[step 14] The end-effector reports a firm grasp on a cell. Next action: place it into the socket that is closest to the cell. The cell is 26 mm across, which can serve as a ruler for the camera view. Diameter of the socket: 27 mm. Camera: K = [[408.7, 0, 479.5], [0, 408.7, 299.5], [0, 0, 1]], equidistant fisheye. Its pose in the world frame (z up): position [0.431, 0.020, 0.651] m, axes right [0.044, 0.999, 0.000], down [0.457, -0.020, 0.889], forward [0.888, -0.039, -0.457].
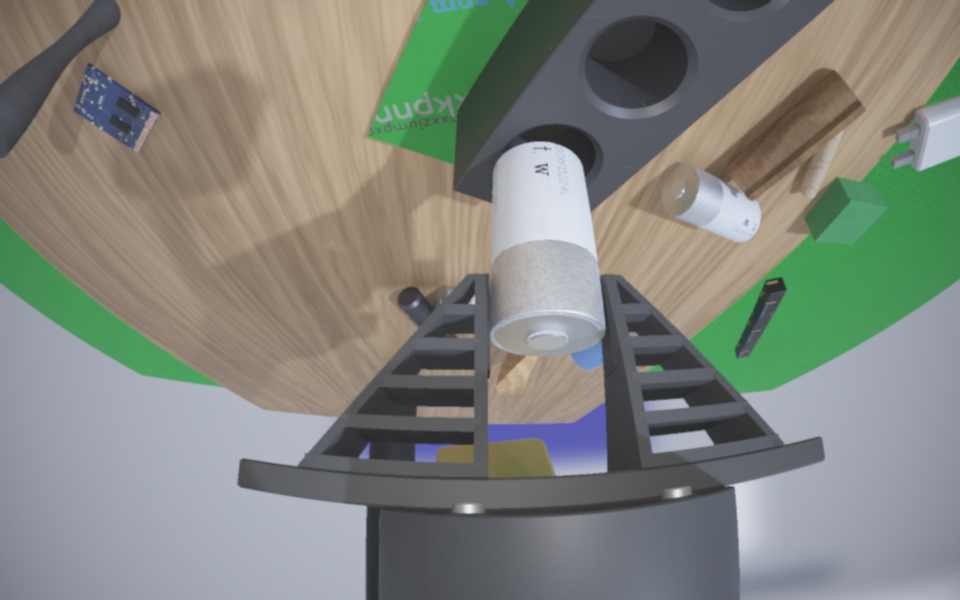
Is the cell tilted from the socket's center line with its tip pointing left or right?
Right
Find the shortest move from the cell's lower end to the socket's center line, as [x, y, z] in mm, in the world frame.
[-1.1, 4.1, 0.0]
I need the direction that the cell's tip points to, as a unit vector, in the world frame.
[0.01, 0.03, -1.00]
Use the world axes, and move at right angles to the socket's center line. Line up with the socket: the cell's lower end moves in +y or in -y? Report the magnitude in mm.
+y, 4 mm
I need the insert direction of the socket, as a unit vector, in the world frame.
[0.00, 0.00, -1.00]
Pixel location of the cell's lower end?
(538, 175)
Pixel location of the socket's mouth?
(551, 164)
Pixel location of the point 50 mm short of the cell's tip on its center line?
(547, 337)
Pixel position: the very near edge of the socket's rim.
(546, 129)
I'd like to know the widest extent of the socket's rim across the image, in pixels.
91 px
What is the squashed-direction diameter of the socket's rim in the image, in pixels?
65 px
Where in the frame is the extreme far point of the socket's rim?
(555, 194)
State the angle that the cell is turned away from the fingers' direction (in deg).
2.0 deg
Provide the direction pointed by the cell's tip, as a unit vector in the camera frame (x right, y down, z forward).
[0.03, -0.88, 0.47]
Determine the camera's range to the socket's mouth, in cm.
12.2 cm
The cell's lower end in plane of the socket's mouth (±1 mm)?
No
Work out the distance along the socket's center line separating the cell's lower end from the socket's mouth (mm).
3 mm
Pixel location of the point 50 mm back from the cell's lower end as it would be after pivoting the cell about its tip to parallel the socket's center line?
(554, 338)
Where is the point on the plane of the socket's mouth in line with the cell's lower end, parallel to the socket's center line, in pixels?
(537, 167)
